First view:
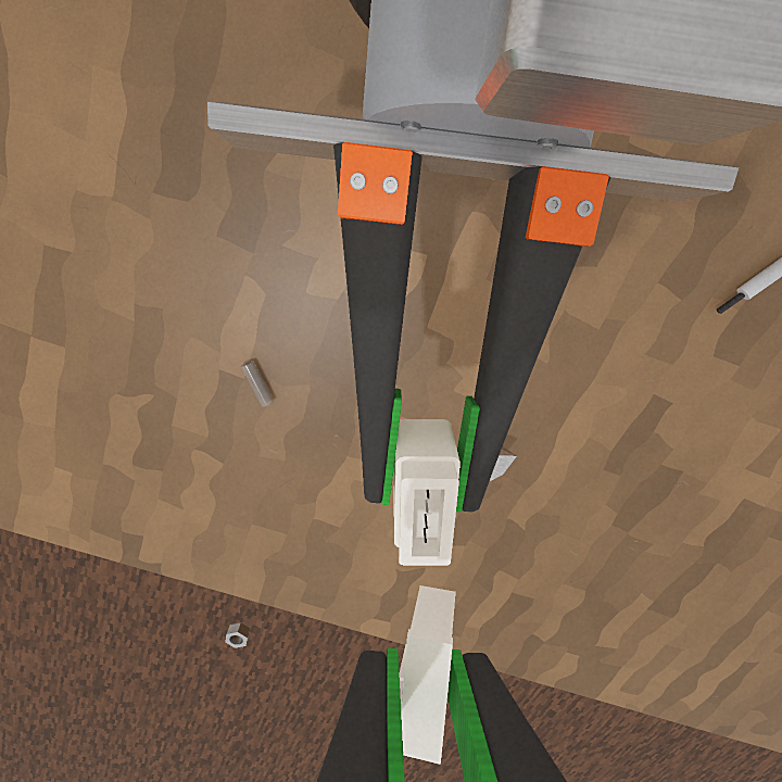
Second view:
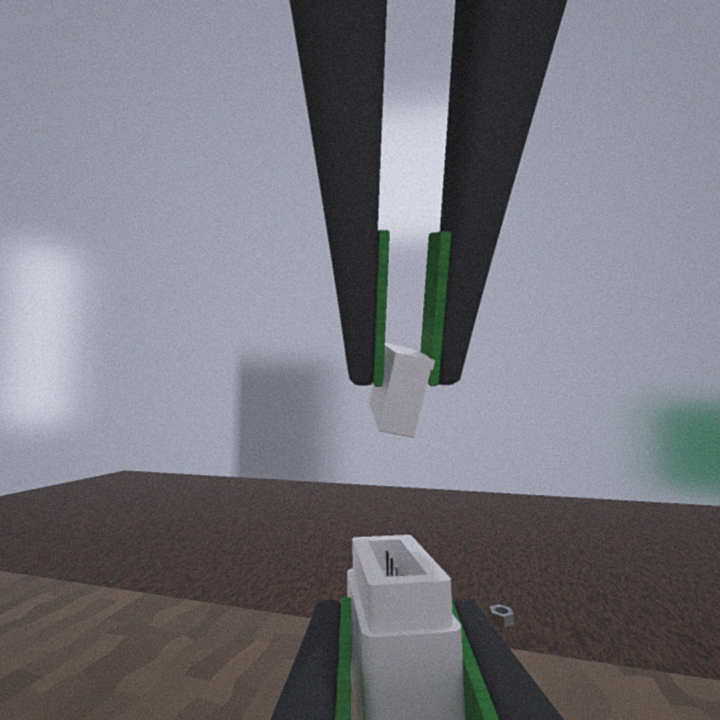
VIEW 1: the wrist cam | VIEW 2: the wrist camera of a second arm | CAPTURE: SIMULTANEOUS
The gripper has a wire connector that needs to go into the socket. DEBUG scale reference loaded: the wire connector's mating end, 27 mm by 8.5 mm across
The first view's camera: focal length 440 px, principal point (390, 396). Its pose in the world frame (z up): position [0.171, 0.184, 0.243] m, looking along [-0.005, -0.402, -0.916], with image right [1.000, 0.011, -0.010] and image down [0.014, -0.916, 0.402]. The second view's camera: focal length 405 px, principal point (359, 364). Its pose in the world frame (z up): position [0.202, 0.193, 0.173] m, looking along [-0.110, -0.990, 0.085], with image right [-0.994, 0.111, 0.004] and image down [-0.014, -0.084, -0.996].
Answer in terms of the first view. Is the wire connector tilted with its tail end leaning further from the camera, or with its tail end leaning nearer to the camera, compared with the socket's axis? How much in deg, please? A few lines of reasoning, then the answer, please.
If it were straight, the wire connector would be seen about 57° from end-on
It's seen about 39° from end-on
Its tail end leans 57 - 39 = 18° nearer to the camera, so its leading end points further from the camera
Final answer: 18° nearer
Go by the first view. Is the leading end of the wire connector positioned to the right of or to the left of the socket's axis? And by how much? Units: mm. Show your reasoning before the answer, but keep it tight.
Leading end at (433, 637), socket at (427, 524)
Gap along the axis ≈ 32.0 mm
Pushed straight in, it lands at (424, 538)
Its miss has a component of 4.6 px to the left
Scale that way ≈ 3.28 px/mm
Offset = 4.6 / 3.28 = 1.4 mm
Final answer: 1.4 mm left
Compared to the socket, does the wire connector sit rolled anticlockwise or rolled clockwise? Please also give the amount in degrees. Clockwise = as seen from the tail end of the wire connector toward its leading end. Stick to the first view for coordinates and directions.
1° clockwise
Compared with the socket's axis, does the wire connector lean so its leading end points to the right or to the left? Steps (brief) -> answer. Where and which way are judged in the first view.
Leading end at (433, 637)
10 mm back along its center line: (428, 668)
If it were straight, that would be at (437, 679)
The difference has a component of 7.3 px to the left
At about 4.48 px/mm, that's 7.3 / 4.48 = 1.6 mm
Its tail end leans asin(1.6 / 10) = 9° that way, so its leading end points to the right
Final answer: right
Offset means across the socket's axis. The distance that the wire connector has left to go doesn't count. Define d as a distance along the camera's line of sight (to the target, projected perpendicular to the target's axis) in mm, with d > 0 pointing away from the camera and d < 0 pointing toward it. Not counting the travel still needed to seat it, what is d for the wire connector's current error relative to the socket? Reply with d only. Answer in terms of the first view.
5.7
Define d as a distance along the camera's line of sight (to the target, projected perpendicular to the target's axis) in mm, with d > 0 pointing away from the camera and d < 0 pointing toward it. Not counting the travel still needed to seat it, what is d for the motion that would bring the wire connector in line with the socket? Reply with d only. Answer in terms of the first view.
-5.7
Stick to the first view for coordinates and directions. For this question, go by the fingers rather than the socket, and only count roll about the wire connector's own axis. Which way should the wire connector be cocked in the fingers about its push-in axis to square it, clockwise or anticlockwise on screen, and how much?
anticlockwise, 2°
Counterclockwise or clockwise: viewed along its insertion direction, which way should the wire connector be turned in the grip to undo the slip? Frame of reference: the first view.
It should be turned counterclockwise in the grip.
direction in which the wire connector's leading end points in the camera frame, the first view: [0.19, -0.17, 0.97]
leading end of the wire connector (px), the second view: (388, 419)
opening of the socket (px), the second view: (393, 555)
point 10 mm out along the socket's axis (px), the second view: (392, 511)
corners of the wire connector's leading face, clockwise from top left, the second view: (368, 403), (396, 409), (413, 438), (378, 431)
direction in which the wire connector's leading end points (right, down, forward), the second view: [-0.22, 0.97, 0.12]
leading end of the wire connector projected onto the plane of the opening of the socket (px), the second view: (391, 548)
